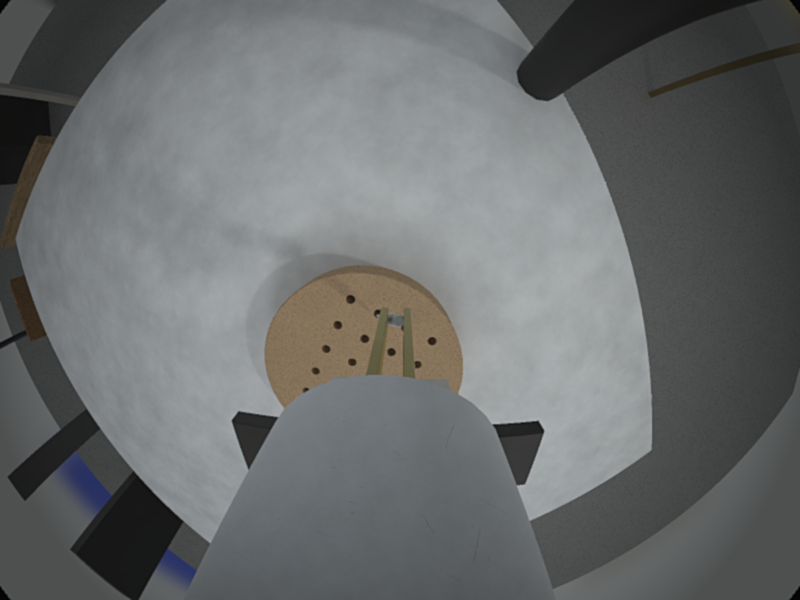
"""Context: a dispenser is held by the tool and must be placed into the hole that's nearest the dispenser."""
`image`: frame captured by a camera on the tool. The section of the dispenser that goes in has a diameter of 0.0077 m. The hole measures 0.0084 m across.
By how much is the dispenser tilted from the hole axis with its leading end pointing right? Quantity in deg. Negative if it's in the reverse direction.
-11

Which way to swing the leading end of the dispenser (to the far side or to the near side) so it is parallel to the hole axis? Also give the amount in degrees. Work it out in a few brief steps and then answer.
Leading end at (377, 315)
50 mm back along its center line: (390, 318)
If it were straight, that would be at (371, 338)
The difference has a component of 21.6 px to the near side
At about 1.33 px/mm, that's 21.6 / 1.33 = 16.2 mm
Its tail end leans asin(16.2 / 50) = 19° that way, so its leading end points to the far side
=> 19 deg to the near side

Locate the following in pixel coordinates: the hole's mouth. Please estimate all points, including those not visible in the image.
(378, 313)

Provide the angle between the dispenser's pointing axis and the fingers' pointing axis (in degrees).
22

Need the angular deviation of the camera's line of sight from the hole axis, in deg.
19

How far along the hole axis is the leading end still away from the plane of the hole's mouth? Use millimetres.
Unclear at this size: probably 0 to 25 mm. A closer look would help.

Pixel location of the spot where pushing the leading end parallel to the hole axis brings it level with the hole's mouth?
(377, 313)
